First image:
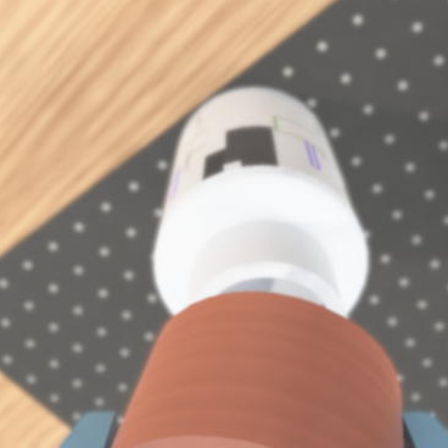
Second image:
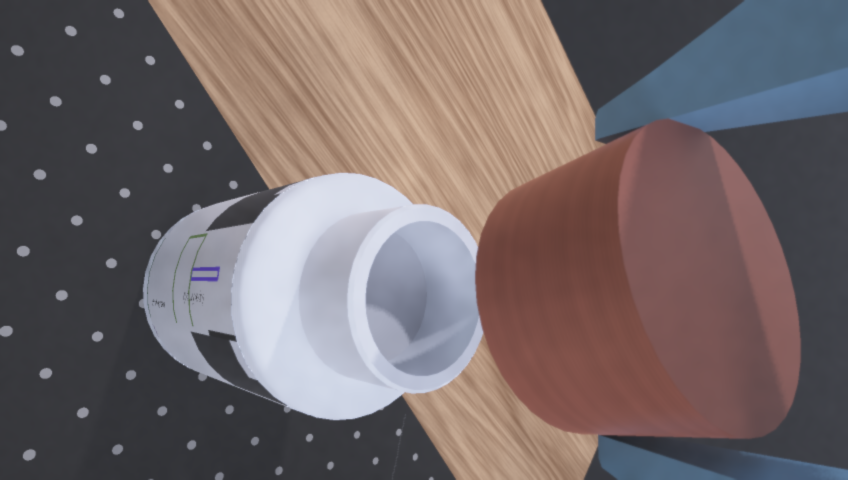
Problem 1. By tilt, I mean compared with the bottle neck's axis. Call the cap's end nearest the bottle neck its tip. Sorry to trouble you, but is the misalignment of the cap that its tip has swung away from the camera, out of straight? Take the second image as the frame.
Yes
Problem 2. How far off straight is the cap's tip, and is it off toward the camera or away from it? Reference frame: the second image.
6°, away from the camera
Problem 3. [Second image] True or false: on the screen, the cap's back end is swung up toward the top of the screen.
True
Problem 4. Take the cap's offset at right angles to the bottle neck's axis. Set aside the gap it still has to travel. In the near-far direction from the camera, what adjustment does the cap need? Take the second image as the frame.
Move it nearer the camera.
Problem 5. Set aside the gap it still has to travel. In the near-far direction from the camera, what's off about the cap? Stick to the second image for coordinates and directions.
It's too far from the camera.
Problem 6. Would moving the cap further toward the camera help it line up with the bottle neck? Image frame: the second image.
Yes
